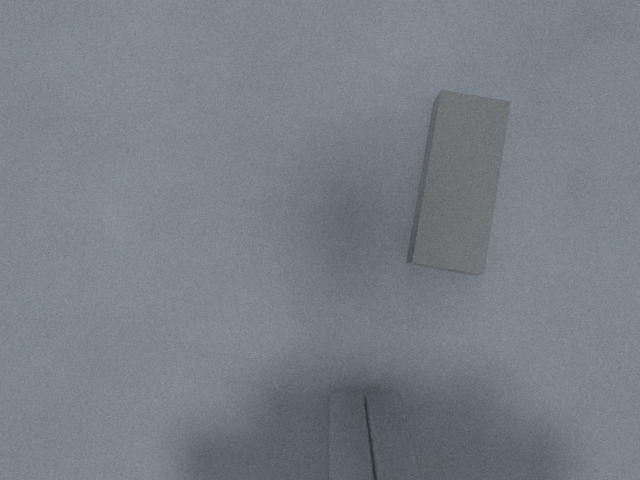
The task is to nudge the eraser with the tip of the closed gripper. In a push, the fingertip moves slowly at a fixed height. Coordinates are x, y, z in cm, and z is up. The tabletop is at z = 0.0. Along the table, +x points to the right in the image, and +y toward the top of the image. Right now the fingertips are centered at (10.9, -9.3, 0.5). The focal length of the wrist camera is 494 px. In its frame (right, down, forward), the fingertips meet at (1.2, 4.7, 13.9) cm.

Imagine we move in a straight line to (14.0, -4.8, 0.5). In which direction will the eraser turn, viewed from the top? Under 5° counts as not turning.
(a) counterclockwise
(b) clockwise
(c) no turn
a
